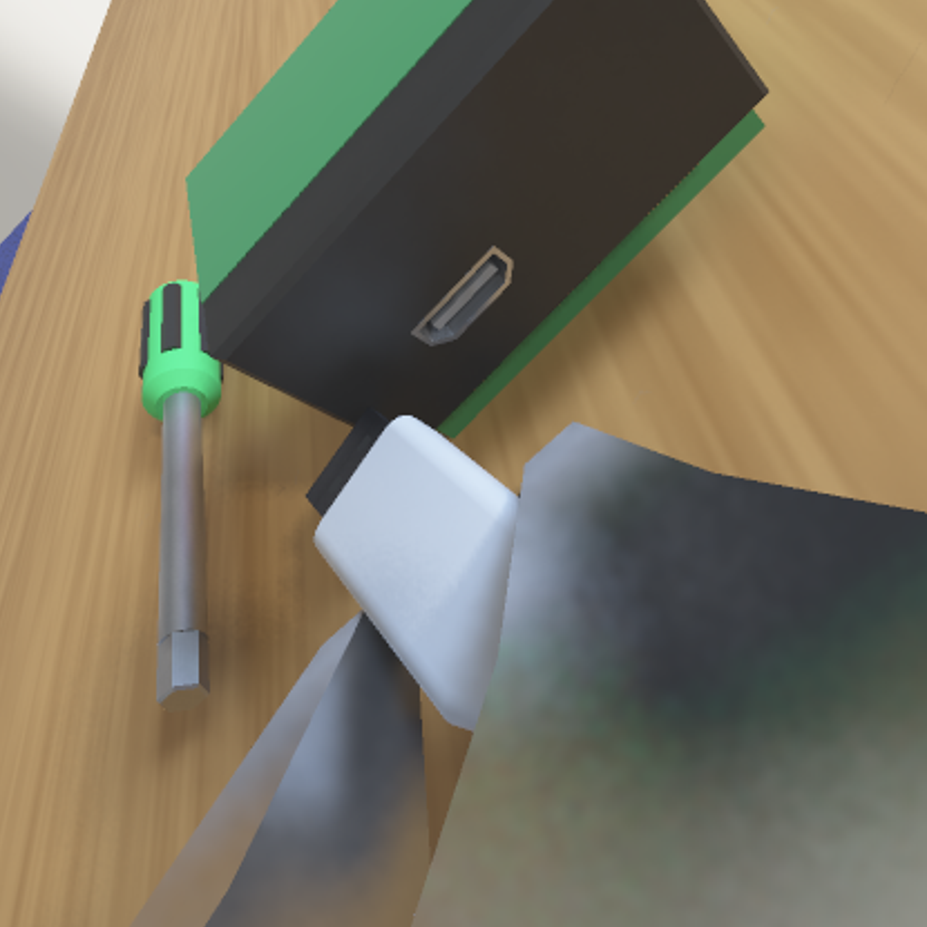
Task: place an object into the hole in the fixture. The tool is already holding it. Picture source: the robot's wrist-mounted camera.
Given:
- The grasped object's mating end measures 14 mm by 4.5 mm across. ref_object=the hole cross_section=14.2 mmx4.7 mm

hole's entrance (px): [467, 300]
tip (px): [348, 456]
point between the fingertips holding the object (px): [469, 554]
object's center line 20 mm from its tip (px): [423, 533]
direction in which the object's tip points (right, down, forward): [-0.56, -0.24, 0.80]
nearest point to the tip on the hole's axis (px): [473, 311]
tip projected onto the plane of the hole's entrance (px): [344, 444]

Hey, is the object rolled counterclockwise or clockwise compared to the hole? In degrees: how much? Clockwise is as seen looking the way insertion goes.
3.9° clockwise

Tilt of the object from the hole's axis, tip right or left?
left

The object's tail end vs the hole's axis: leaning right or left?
right

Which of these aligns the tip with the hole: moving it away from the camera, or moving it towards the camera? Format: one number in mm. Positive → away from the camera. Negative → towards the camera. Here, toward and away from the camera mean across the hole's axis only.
-14

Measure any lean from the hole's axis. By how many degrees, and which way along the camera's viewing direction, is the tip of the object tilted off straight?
9.0° away from the camera
